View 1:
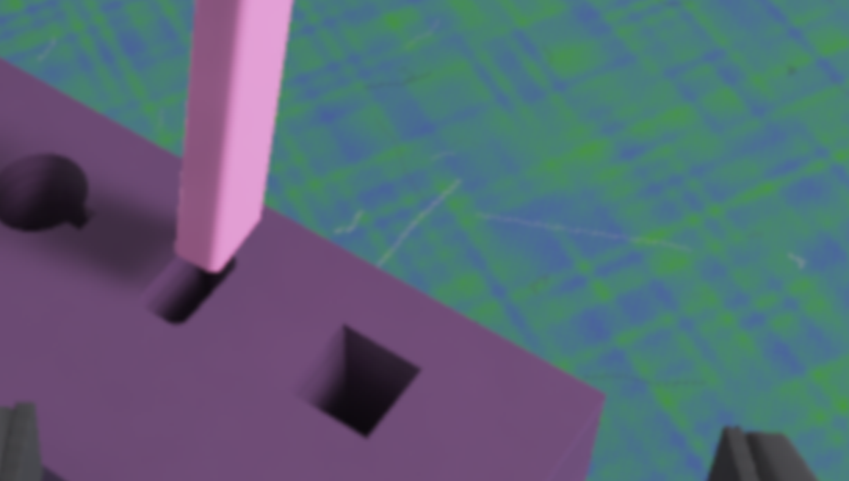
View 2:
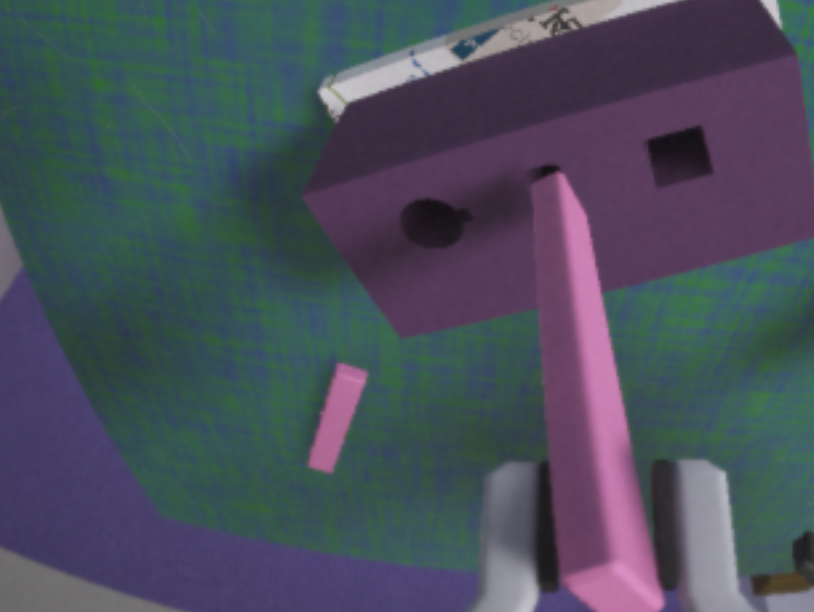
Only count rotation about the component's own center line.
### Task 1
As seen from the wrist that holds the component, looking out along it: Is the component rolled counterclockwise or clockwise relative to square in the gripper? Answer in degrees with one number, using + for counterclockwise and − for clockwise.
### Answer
+24

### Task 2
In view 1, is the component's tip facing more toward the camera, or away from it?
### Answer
Away

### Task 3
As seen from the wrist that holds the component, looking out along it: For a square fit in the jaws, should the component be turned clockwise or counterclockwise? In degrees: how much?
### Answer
24° clockwise
